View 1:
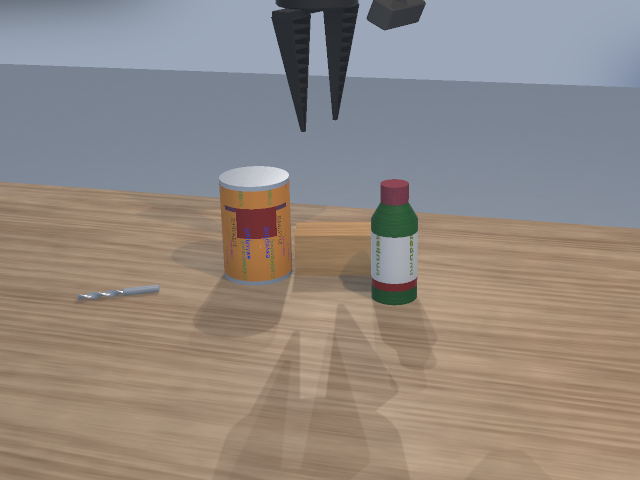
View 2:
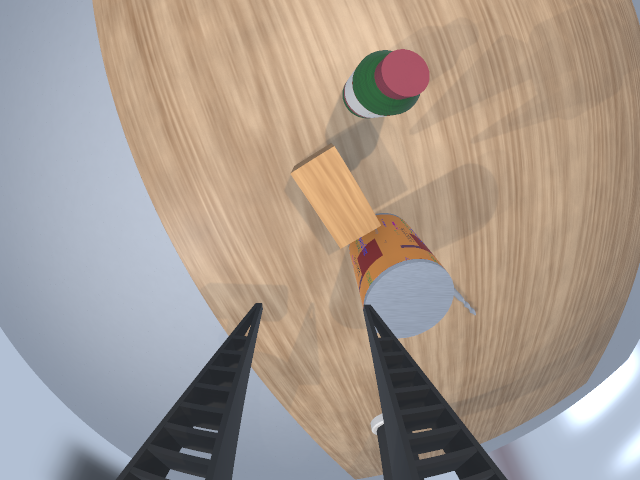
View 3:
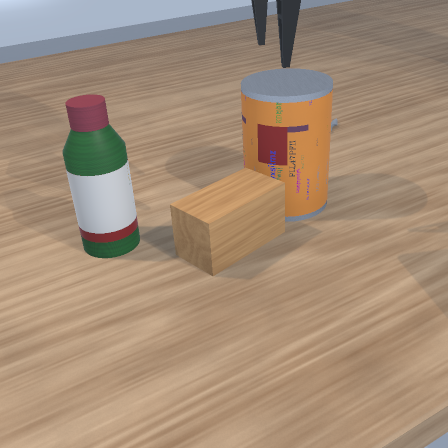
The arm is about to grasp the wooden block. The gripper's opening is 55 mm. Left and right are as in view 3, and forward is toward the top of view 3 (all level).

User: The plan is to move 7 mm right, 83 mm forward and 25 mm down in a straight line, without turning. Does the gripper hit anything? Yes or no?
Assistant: No
